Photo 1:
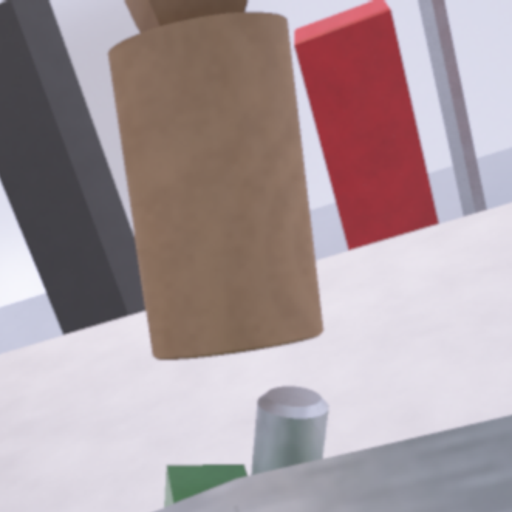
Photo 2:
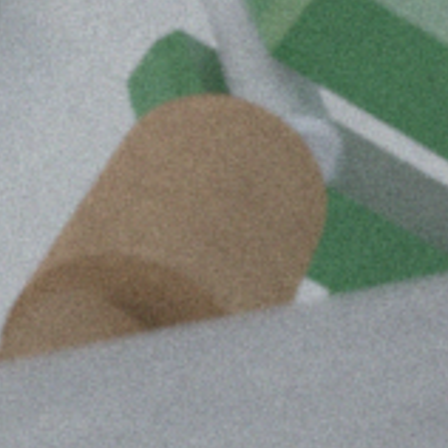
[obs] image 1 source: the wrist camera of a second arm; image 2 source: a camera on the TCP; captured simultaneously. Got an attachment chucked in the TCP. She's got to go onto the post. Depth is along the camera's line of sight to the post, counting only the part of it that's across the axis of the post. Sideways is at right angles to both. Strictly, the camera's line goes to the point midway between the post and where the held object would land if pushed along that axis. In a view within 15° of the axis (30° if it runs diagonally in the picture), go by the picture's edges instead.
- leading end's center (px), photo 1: [237, 346]
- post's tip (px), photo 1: [293, 396]
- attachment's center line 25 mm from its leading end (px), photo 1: [195, 26]
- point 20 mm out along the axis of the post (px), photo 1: [320, 135]
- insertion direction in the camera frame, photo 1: [-0.01, 0.89, 0.45]
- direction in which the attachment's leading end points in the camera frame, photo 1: [0.15, 0.97, 0.18]
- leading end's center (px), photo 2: [215, 196]
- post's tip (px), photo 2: [300, 161]
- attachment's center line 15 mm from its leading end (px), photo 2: [161, 298]
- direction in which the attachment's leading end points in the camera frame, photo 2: [0.37, -0.47, 0.80]
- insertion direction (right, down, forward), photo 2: [0.05, -0.52, 0.85]
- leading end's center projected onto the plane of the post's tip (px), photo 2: [210, 178]
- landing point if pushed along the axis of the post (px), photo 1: [235, 377]
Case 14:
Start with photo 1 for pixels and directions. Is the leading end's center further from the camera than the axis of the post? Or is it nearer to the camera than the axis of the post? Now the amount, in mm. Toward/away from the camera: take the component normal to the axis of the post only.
further, 3 mm
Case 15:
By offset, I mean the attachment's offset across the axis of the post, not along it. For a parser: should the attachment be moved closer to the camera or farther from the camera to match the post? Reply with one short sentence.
It should be moved closer to the camera.
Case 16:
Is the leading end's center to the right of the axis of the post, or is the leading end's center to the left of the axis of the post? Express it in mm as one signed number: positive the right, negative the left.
-5
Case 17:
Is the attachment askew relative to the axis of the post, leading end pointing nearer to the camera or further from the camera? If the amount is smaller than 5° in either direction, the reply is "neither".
nearer
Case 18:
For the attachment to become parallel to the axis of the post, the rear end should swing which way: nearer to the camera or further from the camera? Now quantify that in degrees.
nearer, 14°
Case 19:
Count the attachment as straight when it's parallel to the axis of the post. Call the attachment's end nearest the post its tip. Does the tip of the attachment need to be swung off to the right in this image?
No.
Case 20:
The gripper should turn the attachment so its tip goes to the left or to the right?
So the tip goes to the left.
